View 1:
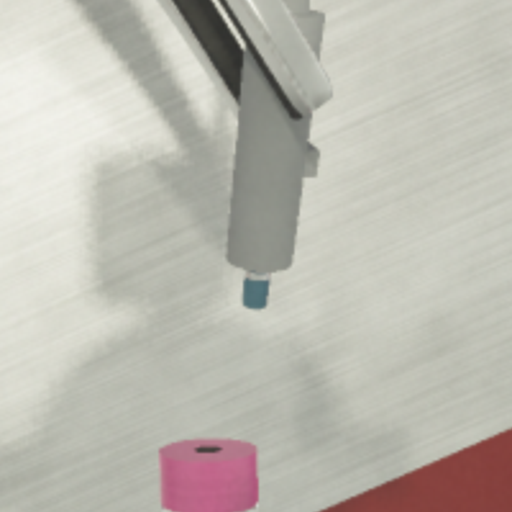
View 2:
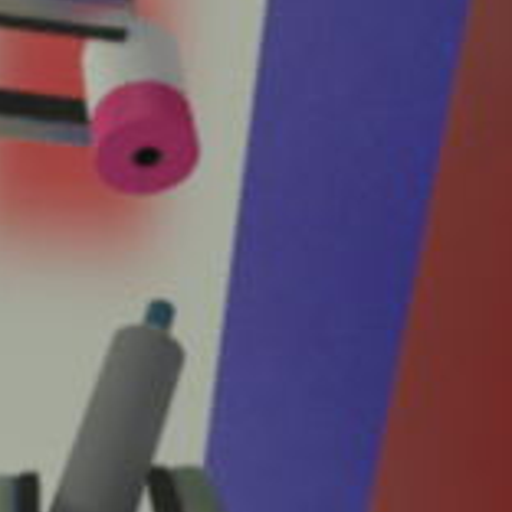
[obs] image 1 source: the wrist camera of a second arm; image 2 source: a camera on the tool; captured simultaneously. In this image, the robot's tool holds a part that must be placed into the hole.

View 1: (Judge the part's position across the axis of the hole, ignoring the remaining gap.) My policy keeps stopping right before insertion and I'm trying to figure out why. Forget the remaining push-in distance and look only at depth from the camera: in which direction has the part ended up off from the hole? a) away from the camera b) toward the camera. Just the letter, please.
a

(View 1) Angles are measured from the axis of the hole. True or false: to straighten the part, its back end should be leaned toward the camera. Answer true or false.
false

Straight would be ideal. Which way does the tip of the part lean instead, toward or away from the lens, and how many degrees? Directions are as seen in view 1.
Away from the lens, 21°

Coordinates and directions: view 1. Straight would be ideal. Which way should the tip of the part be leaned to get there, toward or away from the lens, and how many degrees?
Toward the lens, 21°

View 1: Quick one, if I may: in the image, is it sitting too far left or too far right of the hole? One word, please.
right

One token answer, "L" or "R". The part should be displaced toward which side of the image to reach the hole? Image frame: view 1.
L

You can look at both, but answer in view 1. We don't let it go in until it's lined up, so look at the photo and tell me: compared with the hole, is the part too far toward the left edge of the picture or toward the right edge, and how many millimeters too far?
Toward the right edge, 7.6 mm

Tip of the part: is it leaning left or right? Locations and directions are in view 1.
Left.

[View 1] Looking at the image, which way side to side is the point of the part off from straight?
Left
